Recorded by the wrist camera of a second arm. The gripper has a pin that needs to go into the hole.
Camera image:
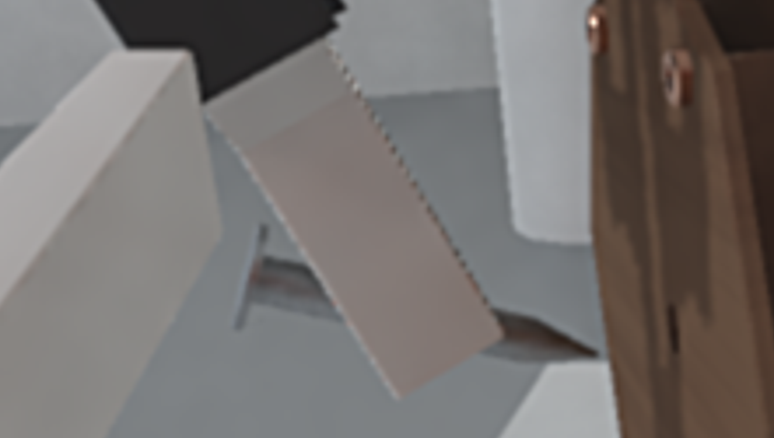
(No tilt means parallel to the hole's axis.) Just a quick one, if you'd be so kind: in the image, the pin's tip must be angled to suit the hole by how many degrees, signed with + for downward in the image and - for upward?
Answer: -20°

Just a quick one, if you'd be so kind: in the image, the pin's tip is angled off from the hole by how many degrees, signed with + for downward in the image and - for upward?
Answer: +20°

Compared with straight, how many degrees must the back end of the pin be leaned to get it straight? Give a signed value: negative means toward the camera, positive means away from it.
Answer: +6°

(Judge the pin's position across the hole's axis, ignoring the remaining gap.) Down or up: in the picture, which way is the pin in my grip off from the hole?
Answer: down

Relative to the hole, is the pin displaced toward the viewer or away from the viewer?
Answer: Away from the viewer

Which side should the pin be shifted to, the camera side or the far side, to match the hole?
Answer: The camera side, 6.3 mm.
